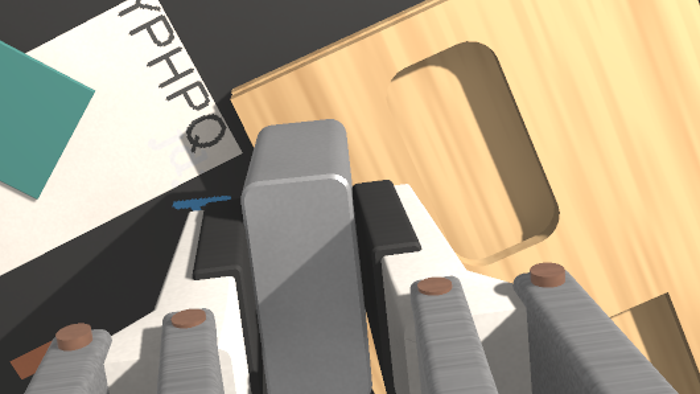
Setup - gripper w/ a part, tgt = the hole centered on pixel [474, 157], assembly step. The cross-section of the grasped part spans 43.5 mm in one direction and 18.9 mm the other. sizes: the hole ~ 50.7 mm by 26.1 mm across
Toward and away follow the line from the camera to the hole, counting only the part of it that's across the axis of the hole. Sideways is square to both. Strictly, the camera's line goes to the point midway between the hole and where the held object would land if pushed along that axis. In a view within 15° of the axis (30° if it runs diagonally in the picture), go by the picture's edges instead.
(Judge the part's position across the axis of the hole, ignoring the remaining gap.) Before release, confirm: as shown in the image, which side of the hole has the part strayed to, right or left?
Left
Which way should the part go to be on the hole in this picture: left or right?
right
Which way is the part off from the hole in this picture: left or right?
left
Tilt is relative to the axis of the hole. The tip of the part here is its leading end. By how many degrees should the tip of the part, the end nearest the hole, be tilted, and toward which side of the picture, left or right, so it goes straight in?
3.6° to the left
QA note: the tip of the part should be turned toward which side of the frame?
Left
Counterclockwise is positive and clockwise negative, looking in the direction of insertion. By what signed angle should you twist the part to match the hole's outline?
+17.9°
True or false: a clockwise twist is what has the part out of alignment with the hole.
True
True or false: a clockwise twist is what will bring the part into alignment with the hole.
False
